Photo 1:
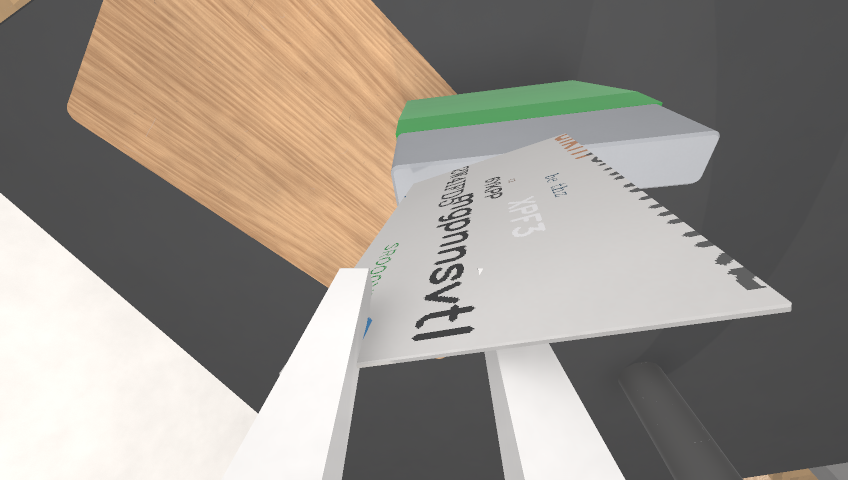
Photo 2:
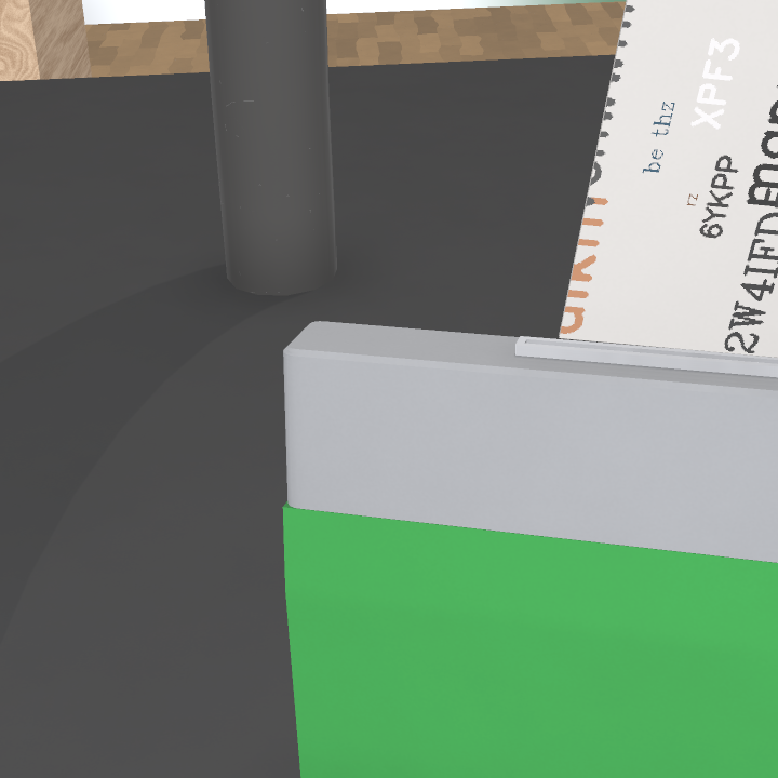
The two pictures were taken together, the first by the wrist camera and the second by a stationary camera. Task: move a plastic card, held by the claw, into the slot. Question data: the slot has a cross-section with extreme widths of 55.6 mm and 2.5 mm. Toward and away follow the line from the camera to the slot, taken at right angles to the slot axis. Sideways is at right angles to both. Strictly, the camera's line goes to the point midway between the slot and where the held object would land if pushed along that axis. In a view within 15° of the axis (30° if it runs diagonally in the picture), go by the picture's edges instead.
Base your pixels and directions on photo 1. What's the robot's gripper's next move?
Tilt the plastic card's rear end 5° right and 14° to the far side, pivoting on its tip. Turn it 16° clockwise, as seen from its rear end. Move the plastic card 0.003 m right and 0.016 m to the far side. Then push it straight in.
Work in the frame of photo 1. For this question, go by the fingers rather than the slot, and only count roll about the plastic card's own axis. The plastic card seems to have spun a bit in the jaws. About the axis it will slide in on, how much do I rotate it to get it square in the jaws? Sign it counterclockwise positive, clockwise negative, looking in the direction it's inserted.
-21°
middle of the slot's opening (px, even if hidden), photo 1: [502, 186]
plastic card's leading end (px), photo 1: [483, 161]
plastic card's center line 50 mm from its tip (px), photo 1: [480, 218]
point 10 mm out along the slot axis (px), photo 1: [507, 199]
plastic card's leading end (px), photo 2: [695, 349]
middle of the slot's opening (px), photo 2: [658, 352]
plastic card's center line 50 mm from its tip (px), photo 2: [757, 113]
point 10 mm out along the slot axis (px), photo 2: [661, 305]
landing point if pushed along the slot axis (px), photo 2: [693, 378]
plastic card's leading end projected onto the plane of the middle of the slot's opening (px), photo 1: [481, 154]
